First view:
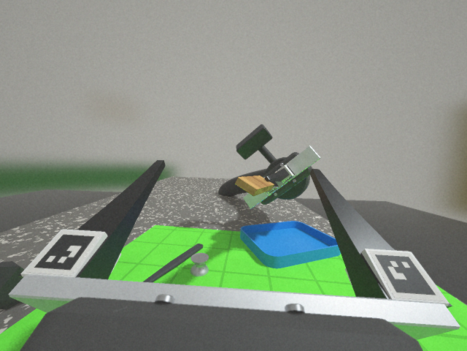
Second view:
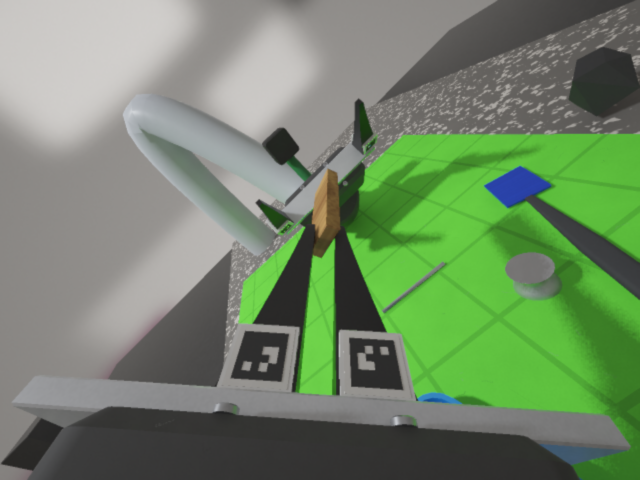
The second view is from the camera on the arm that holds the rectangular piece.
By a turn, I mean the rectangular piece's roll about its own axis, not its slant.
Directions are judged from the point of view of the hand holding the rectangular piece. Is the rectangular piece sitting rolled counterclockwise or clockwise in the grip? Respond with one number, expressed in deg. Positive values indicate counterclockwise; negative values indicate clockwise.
-22
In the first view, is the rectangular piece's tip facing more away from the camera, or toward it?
Toward
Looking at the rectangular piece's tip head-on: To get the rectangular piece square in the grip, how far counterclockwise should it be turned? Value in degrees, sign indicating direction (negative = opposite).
-22
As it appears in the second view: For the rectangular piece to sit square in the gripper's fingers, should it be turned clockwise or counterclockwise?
Counterclockwise
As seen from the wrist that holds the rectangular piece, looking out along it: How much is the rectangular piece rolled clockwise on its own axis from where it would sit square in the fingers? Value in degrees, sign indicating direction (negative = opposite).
22
